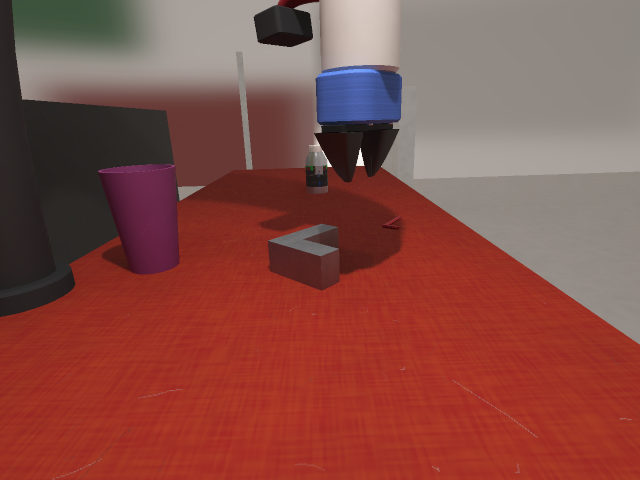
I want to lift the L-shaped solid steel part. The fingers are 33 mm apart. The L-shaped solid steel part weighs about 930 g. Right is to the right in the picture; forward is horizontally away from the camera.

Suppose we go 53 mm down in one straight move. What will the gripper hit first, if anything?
Nothing
